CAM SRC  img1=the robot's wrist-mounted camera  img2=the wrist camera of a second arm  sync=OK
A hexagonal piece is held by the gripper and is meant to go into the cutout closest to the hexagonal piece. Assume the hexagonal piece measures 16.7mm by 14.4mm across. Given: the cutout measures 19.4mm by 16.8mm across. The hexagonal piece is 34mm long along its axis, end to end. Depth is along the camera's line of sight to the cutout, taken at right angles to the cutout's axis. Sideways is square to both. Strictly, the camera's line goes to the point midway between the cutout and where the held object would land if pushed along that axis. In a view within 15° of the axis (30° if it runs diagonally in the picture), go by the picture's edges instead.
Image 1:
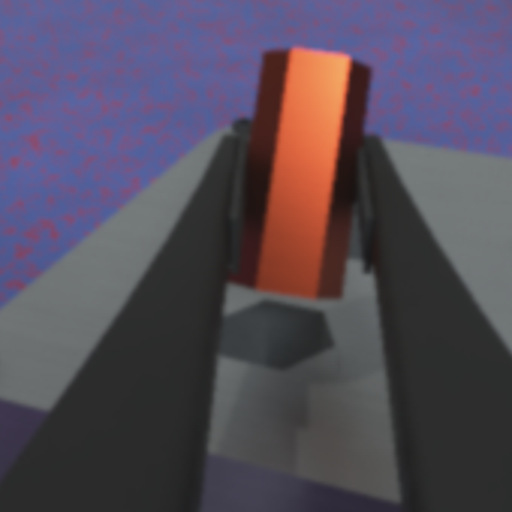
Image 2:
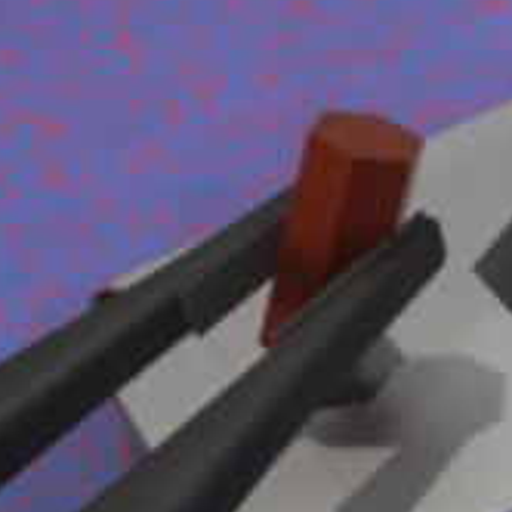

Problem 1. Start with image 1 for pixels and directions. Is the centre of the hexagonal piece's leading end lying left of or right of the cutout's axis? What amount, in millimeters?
2 mm right
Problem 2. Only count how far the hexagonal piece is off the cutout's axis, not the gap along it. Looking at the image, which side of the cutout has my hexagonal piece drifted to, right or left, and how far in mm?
Right, 2 mm
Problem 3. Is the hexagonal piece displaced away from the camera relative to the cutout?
No
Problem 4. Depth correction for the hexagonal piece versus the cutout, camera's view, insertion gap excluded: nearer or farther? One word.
farther
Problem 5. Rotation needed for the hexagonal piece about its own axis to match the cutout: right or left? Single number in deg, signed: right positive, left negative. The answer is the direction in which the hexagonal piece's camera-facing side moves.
-21
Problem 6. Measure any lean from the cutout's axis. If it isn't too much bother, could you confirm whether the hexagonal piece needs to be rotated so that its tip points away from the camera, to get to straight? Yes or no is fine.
Yes
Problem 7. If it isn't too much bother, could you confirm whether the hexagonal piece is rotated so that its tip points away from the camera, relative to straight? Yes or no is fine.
No
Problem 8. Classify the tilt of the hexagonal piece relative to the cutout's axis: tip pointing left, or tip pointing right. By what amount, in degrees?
9 degrees left
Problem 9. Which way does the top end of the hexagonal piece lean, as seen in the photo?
Right
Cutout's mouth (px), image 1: (273, 333)
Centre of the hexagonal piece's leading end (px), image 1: (284, 291)
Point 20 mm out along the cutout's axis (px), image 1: (273, 207)
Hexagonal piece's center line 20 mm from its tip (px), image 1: (304, 150)
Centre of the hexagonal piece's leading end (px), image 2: (316, 344)
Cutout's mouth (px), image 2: (340, 366)
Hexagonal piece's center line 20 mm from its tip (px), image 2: (346, 222)
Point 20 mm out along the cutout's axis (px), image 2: (309, 267)
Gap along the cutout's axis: 9 mm
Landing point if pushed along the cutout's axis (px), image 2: (330, 387)
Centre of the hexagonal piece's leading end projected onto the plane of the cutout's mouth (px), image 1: (284, 348)
